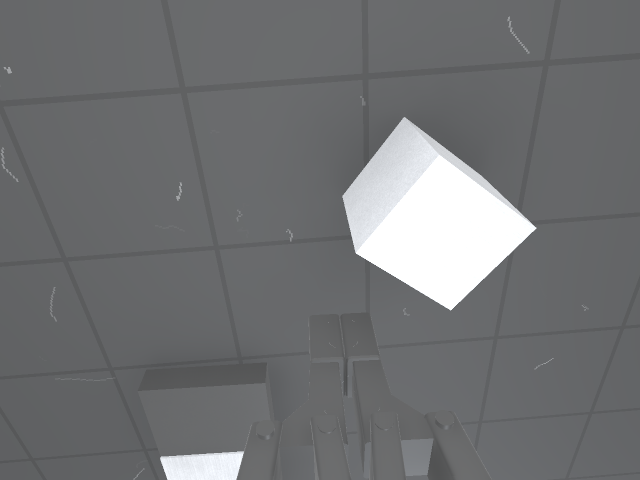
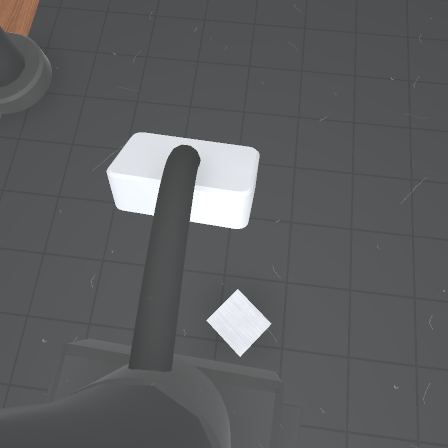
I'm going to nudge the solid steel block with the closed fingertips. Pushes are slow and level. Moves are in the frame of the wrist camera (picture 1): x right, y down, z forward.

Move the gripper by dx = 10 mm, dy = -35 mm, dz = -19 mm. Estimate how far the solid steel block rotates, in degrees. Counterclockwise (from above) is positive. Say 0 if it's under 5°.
-31
